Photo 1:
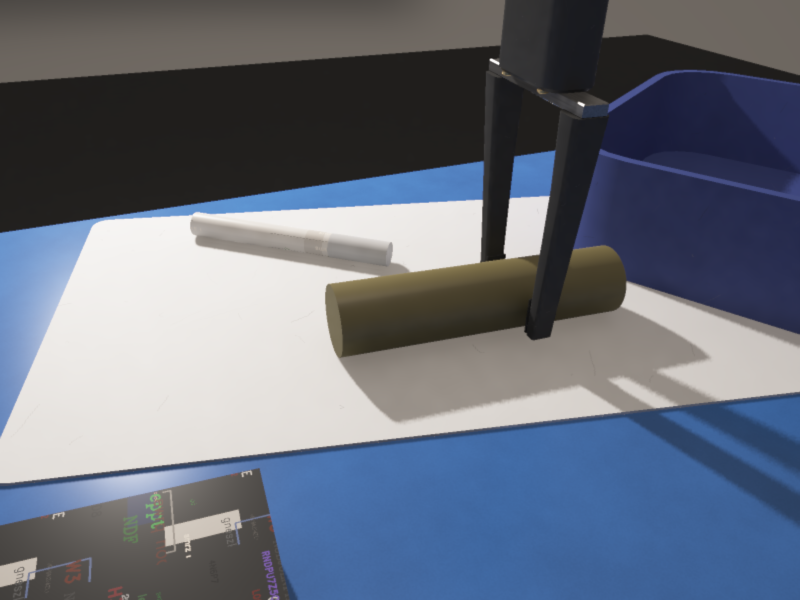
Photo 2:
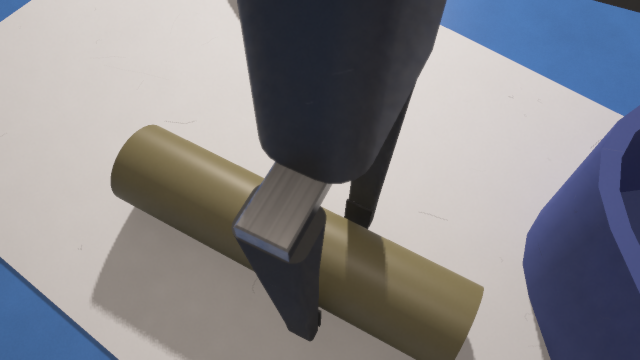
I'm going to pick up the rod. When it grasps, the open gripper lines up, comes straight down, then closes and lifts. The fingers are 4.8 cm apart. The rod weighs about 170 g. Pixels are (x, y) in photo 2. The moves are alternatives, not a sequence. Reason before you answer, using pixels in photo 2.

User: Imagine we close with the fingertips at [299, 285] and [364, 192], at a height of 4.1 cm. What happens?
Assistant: Way in: clear.
Between the pads: nothing. They close 0.2 cm short of it.
Answer: The fingers miss it, and close on air.

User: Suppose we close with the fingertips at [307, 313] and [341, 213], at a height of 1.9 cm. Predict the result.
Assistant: Way in: clear.
The fingers overlap it by 2.0 cm from their tips.
Width at the pads: 4.1 cm
Once gripped, the pads press on it about 10° from head-on.
Weight: about 170 g
Center of mass: [288, 239], 1.9 cm horizontally from the middle of where it's gripped
The pads can hold that.
Answer: It's held firmly, and lifts cleanly.

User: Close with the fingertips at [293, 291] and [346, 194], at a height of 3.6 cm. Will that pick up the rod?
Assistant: Way in: clear.
The fingers overlap it by 0.3 cm from their tips.
They meet a corner or a slope.
That's too steep for friction to hold.
Answer: No.
